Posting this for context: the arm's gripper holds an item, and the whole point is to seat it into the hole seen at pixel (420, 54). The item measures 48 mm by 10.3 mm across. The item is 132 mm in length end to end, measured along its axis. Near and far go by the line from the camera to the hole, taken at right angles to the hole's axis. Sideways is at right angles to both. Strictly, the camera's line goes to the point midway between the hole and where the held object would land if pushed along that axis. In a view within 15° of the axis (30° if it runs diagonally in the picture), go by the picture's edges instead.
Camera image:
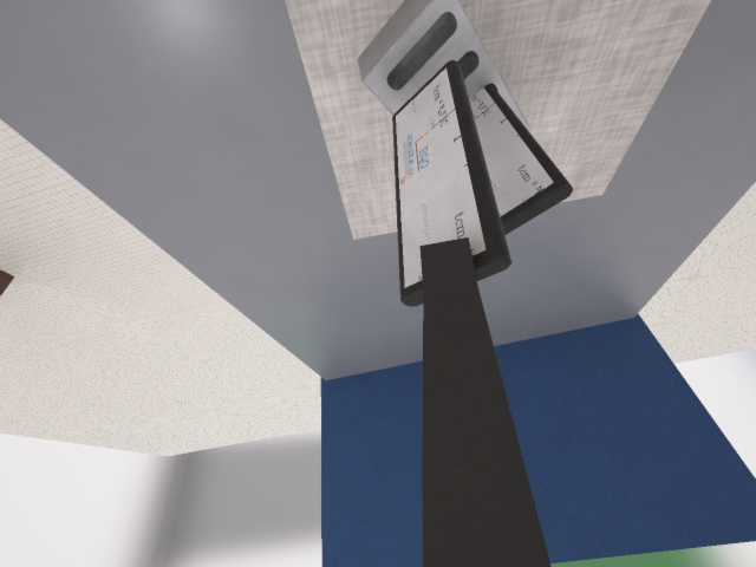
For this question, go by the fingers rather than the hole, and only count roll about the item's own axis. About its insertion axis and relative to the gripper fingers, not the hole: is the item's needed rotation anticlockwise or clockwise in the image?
clockwise
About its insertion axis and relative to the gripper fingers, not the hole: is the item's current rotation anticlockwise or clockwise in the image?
anticlockwise
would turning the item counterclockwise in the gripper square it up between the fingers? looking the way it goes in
no
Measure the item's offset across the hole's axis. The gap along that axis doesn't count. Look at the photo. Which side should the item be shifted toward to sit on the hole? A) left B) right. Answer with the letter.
B
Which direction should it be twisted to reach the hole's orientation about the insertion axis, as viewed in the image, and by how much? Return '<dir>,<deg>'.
clockwise,2.8
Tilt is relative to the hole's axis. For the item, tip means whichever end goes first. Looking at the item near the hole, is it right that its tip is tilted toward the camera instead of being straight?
Yes
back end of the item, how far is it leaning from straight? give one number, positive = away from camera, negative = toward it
+2.0°
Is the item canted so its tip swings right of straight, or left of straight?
Right
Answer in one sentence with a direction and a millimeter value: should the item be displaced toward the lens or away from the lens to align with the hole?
It should be displaced 10.5 mm toward the lens.
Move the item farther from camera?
No
